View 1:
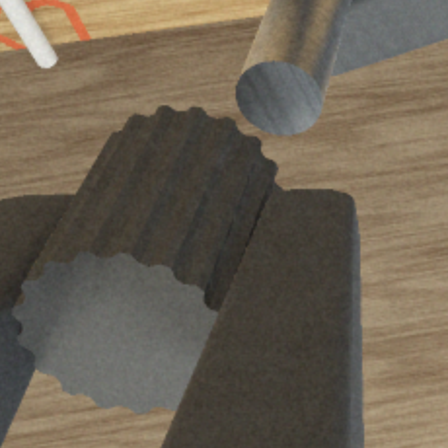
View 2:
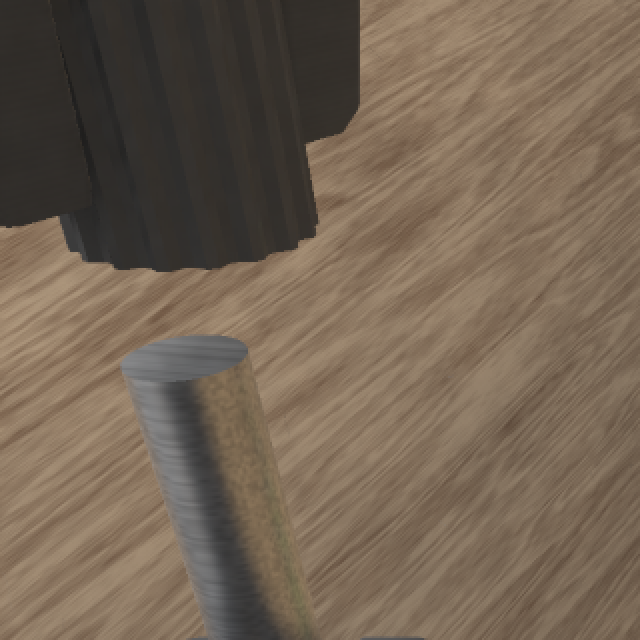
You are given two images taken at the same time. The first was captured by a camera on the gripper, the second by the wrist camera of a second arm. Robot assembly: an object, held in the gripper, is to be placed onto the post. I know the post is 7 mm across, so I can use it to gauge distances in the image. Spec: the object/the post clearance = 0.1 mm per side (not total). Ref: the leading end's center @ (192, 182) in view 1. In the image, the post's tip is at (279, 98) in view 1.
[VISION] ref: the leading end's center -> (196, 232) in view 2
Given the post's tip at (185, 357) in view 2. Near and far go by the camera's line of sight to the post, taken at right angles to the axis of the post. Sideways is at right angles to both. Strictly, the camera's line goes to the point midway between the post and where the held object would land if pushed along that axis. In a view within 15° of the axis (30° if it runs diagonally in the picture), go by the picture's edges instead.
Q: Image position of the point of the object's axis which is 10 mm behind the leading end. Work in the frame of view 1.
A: (159, 257)
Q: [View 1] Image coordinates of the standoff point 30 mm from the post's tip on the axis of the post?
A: (195, 349)
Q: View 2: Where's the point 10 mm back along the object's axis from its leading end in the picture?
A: (152, 48)
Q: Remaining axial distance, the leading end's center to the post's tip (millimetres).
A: 4 mm
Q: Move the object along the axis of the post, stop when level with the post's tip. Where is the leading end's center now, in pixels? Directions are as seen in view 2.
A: (215, 304)
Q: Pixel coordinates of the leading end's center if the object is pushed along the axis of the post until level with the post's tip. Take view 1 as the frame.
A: (204, 153)
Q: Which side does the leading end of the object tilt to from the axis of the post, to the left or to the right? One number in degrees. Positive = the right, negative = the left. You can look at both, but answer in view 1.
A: +1
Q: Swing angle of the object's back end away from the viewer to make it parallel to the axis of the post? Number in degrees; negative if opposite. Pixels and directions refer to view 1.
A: +1
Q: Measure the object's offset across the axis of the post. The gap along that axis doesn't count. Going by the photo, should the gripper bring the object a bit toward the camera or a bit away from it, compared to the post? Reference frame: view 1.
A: A bit toward the camera, 8 mm.
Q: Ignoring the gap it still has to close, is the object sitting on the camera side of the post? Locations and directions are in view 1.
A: No
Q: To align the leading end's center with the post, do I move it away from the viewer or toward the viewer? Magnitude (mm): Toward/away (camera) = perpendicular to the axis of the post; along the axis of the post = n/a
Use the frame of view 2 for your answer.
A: 8 mm toward
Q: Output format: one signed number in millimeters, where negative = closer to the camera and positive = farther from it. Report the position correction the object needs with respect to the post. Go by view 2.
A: -8
